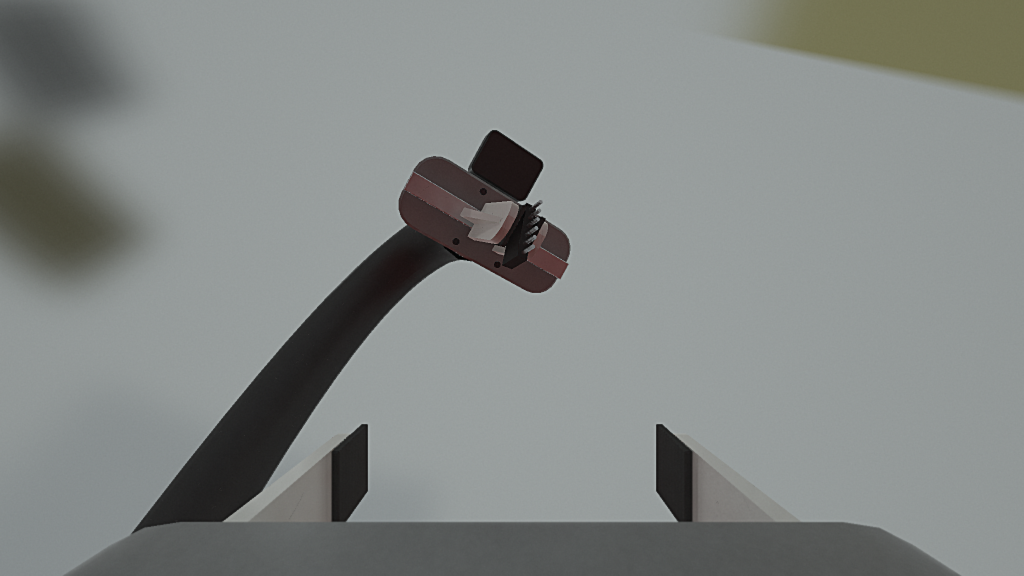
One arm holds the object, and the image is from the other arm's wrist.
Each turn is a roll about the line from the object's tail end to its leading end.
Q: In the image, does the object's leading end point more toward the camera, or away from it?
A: toward

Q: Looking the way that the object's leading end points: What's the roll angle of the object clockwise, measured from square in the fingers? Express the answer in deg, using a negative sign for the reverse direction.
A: 10
